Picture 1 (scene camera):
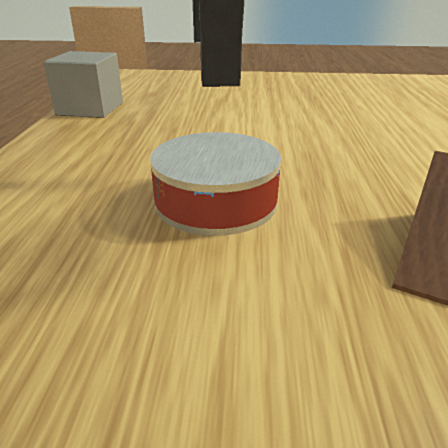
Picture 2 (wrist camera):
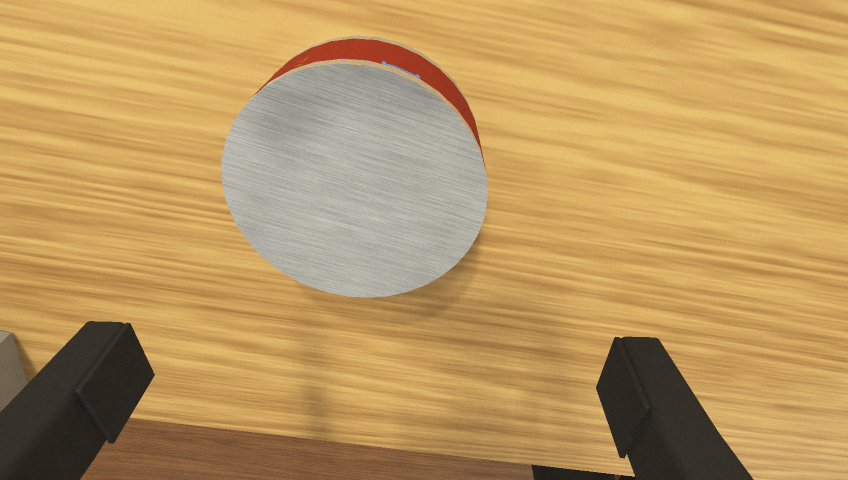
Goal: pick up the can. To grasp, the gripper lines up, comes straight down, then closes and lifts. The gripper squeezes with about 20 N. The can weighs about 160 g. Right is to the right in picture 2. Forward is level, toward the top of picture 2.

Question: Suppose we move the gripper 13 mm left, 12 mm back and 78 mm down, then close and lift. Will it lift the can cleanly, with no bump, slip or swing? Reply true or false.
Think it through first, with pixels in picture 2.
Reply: Open fingertips: (228, 209) and (499, 217)
Their height above the table: 19 mm
Way in: clear.
The fingers overlap it by 16 mm from their tips.
Width at the pads: 83 mm
Once gripped, the pads press on it about 10° from head-on.
Weight: about 160 g
Center of mass: (362, 174), 15 mm horizontally from the middle of where it's gripped
The pads can hold that.
Answer: true

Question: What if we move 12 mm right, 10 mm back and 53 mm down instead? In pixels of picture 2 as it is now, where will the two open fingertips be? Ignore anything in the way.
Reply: (275, 244) and (584, 253)

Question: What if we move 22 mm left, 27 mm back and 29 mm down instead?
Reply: (151, 333) and (482, 343)

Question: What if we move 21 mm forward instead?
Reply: (106, 275) and (628, 290)

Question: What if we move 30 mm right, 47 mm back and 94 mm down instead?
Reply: (356, 259) and (584, 266)

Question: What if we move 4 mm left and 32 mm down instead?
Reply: (188, 259) and (554, 269)
